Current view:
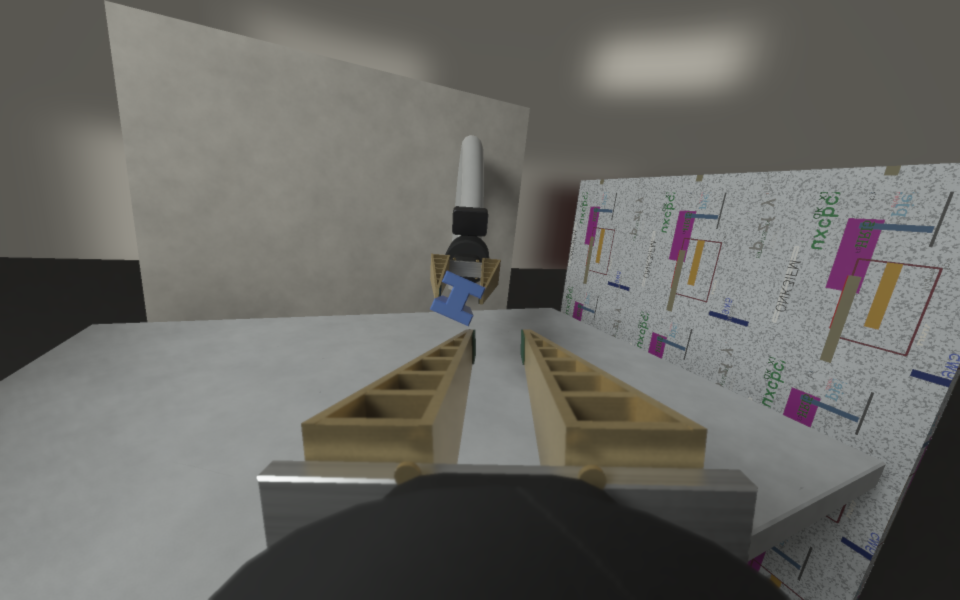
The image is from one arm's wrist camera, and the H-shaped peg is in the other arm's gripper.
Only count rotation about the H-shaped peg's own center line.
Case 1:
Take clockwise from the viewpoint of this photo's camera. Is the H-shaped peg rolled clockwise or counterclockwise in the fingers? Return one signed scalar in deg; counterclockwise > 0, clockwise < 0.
-19
